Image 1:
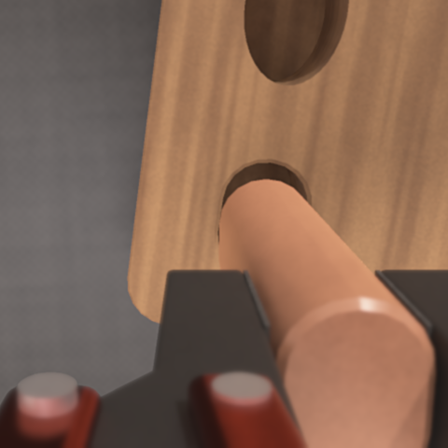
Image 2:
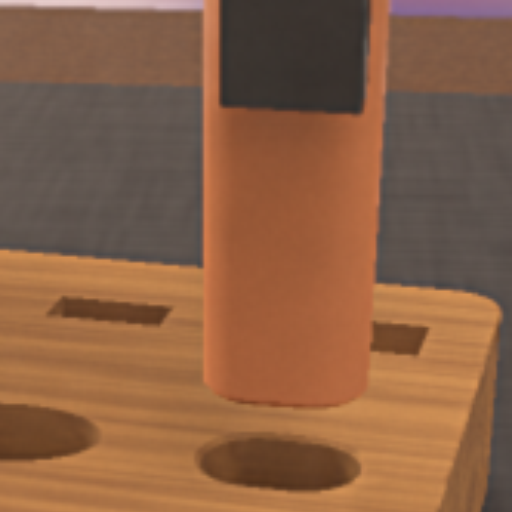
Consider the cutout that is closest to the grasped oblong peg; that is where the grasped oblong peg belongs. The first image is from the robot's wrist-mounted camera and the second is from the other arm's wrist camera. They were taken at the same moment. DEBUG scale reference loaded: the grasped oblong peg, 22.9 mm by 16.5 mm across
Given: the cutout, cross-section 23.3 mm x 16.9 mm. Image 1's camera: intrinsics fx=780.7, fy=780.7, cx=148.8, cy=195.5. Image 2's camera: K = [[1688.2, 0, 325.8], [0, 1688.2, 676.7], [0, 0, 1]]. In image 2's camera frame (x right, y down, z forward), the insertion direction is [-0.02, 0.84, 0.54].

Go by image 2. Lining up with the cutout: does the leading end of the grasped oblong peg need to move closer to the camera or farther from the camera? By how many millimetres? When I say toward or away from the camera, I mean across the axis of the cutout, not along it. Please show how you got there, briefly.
Image 2: tip at (285, 386), cutout at (280, 460)
Image 1: tip at (263, 239), cutout at (262, 220)
Let g be the gap along the axis, d the offset away from image 2's camera, and s the offset to the right in image 2
s ≈ 0.7 mm
In image 2 it looks 10.2 mm out along the axis: 0.9 g + 0.43 d = 10.2
In image 1 it looks -1.6 mm across the axis (right is positive): 0.91 d - 0.43 s = -1.6
Solving: g = 12.0 mm, d = -1.4 mm
Answer: 1.4 mm farther
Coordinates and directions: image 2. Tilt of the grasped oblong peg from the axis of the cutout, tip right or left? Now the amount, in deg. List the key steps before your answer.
Tip at (285, 386)
30 mm back along its center line: (291, 169)
If it were straight, that would be at (287, 169)
The difference has a component of 4.2 px right
At about 7.74 px/mm, that's 4.2 / 7.74 = 0.5 mm
Its tail end leans asin(0.5 / 30) = 1° that way, so its tip points left
Answer: 1° left
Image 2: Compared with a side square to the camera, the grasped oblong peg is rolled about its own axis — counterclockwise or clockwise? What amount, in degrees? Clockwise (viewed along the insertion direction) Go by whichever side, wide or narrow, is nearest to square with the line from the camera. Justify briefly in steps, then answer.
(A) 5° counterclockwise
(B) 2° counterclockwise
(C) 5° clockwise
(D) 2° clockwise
Across its tip, its midline runs from (211, 381) to (360, 391)
Square to the camera, that would run from (211, 384) to (360, 389)
So it's rolled about 5° clockwise
Answer: C
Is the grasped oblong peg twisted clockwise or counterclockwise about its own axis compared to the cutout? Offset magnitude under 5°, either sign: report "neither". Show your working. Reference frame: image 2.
Across its tip, its midline runs from (211, 381) to (360, 391)
Matched to the cutout, that would run from (213, 378) to (359, 394)
So it's rolled about 7° counterclockwise
Answer: Counterclockwise
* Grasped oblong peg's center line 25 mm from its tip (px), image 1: (286, 282)
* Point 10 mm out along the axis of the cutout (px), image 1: (269, 232)
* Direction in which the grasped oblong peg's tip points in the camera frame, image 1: [0.00, -0.21, 0.98]
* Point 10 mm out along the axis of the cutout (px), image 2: (280, 395)
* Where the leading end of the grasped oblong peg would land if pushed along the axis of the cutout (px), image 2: (285, 465)
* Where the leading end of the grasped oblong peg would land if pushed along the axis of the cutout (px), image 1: (255, 224)
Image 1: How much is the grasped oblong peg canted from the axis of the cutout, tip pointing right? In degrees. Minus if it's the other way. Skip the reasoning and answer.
-1
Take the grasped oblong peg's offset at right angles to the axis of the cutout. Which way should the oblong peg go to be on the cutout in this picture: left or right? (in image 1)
right
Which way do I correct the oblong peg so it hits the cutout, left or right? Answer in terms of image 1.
right
